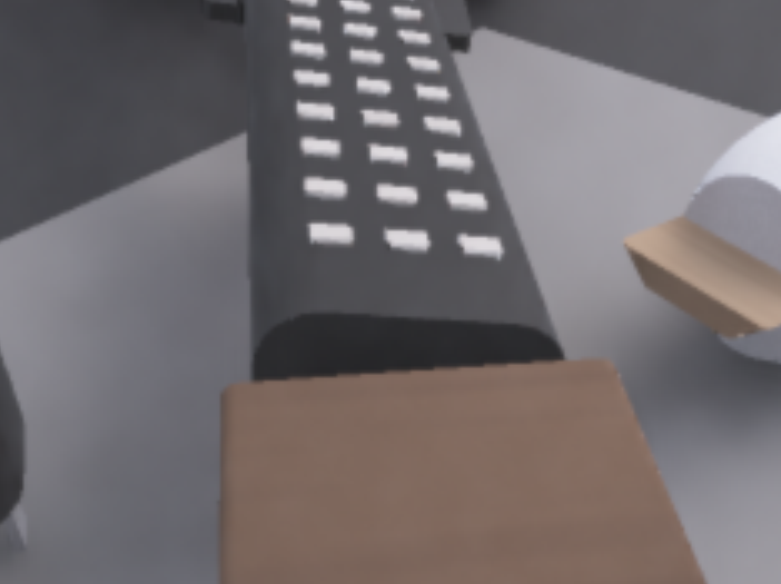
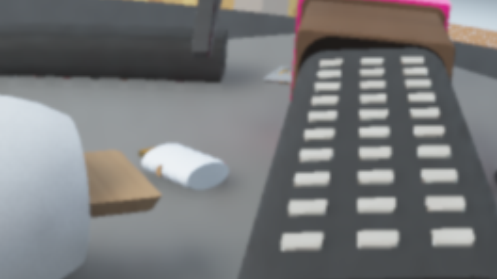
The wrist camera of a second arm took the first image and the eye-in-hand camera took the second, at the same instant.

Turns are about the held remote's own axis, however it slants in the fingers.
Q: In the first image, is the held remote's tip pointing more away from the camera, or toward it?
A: Toward
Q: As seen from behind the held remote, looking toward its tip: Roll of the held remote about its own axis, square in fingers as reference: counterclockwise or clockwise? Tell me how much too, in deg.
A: 0°
